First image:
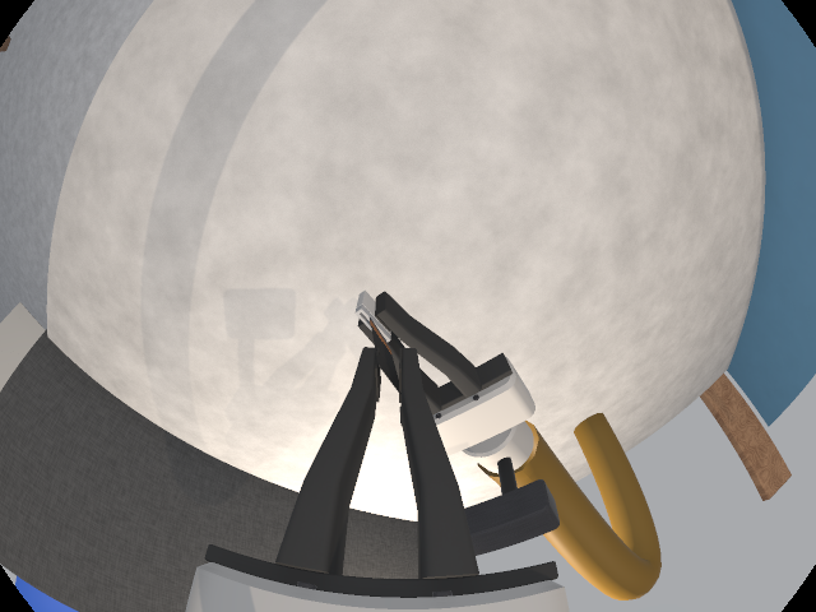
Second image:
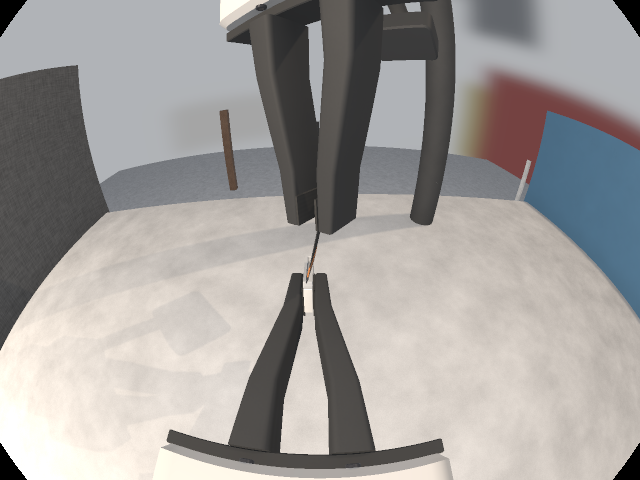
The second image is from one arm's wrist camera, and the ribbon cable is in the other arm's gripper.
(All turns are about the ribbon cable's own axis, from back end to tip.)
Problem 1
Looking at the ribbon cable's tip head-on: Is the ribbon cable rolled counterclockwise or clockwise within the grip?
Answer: clockwise
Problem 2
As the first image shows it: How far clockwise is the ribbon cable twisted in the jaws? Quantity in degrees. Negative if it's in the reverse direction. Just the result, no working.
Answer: -29.0
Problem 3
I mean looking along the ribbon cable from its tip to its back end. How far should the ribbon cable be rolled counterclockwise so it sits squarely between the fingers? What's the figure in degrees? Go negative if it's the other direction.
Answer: 29.0
